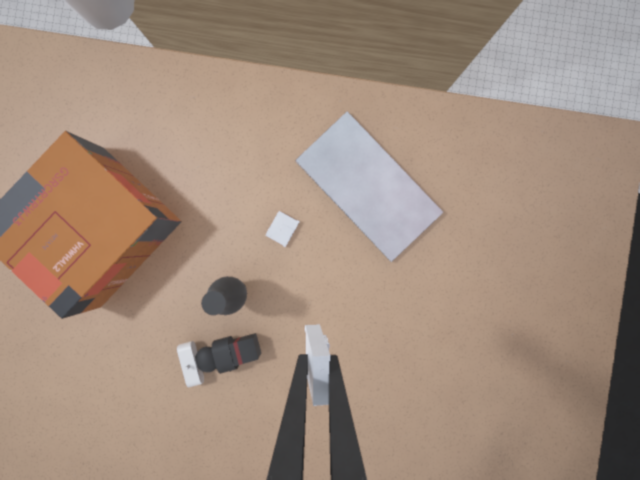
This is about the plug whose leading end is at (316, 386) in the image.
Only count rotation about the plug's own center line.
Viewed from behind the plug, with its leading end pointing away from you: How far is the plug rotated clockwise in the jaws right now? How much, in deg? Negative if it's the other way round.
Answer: -8
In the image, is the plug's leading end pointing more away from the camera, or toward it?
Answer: away
